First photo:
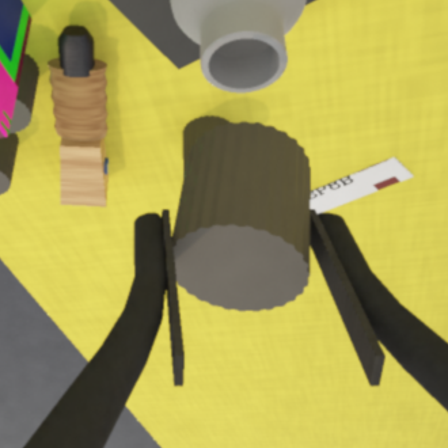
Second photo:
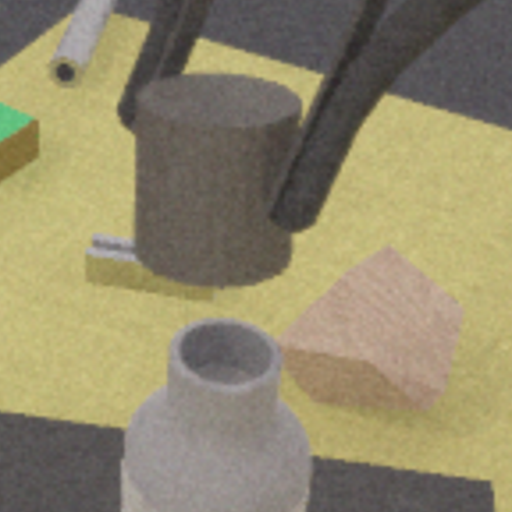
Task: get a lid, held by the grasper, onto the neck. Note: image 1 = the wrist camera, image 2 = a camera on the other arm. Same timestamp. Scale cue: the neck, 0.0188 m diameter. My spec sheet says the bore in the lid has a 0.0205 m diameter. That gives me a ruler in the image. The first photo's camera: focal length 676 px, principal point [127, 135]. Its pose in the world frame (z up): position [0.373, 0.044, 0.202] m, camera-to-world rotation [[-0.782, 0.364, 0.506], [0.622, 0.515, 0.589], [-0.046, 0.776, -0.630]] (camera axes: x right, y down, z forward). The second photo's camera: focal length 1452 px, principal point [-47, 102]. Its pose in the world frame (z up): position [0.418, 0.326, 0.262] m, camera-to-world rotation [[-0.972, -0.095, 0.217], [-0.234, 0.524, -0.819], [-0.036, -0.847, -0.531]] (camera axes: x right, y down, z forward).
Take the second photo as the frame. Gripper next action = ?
Swing the lid's tail end 11.8 deg closer to the camera, pivoting on its leading end. Move the lid 3.4 mm right and 4.0 mm farther from the camera. Then slide it straight on.
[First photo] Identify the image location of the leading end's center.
[247, 167]
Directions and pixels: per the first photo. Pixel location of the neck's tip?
[243, 64]
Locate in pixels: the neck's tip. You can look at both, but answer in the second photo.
[225, 352]
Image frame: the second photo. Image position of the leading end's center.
[211, 252]
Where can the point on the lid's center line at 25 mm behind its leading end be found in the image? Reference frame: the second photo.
[218, 103]
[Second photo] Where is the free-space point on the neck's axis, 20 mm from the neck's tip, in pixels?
[233, 258]
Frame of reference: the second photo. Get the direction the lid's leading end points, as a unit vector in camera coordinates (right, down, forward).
[0.02, 0.94, 0.34]
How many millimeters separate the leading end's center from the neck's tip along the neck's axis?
24.0 mm
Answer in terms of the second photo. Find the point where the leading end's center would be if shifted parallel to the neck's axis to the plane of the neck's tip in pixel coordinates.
[203, 366]
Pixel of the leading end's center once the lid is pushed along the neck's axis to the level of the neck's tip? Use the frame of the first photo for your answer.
[240, 81]
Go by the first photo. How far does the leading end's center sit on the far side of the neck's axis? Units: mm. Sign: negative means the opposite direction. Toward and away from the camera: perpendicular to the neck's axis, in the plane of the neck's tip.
5.2
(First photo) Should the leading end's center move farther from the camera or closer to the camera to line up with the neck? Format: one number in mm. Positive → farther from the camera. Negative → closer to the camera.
-5.2
